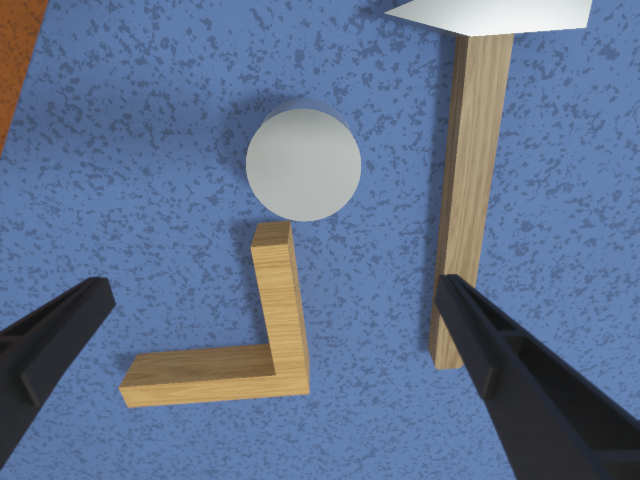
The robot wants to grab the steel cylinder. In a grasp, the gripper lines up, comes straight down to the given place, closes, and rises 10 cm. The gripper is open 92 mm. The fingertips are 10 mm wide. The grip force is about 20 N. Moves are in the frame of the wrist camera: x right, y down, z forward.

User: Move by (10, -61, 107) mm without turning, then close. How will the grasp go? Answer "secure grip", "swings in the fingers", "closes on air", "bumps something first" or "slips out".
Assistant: secure grip

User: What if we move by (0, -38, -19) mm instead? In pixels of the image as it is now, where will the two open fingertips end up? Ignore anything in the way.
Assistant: (66, 139) and (461, 138)

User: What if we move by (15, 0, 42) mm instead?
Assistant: (210, 276) and (441, 274)

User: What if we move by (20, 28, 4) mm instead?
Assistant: (187, 385) and (498, 381)

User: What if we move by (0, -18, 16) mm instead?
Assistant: (140, 228) and (420, 226)

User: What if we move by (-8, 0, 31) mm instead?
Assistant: (137, 278) and (387, 276)

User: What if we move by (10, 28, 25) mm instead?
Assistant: (180, 361) and (441, 358)

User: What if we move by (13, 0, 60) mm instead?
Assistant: (217, 272) and (423, 270)

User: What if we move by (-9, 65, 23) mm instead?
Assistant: (123, 470) and (388, 465)
